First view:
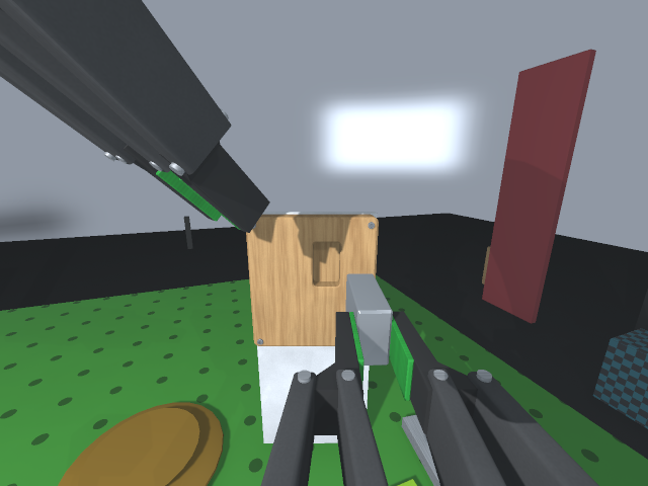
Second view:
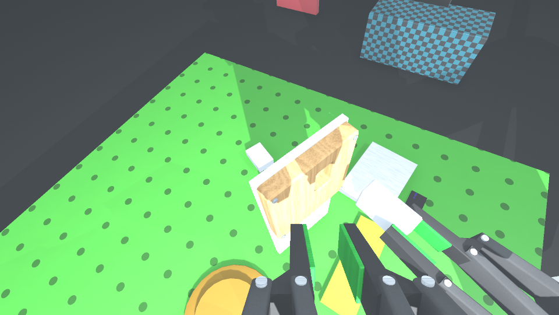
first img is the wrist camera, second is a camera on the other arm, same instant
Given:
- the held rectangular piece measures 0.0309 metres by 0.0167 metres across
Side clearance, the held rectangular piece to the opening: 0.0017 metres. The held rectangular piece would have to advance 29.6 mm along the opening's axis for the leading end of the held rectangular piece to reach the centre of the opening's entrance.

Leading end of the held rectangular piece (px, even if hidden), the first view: (358, 295)
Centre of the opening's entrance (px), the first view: (326, 265)
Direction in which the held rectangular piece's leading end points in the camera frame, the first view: [-0.04, -0.28, 0.96]
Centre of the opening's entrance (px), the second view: (324, 177)
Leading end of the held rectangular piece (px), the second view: (364, 191)
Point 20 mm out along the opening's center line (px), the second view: (341, 193)
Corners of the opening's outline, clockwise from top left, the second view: (316, 174), (334, 160), (330, 179), (315, 192)
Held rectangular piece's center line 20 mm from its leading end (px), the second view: (382, 207)
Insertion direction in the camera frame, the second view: [-0.63, -0.64, 0.45]
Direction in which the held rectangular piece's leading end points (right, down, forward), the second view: [-0.65, -0.63, 0.42]
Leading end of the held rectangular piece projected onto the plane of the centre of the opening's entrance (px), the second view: (339, 169)
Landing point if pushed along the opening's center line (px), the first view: (353, 277)
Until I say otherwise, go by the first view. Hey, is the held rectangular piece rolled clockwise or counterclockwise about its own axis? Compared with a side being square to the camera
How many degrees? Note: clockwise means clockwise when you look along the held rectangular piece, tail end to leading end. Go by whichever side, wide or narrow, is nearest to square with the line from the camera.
19° clockwise
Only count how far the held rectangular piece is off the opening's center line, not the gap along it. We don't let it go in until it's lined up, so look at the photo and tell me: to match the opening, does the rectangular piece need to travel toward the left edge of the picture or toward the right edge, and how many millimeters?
Toward the left edge, 18.0 mm
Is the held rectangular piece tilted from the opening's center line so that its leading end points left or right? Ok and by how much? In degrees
1° left
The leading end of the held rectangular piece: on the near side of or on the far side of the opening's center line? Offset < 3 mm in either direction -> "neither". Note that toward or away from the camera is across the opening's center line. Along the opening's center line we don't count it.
Far side
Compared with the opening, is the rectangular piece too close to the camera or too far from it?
Too far
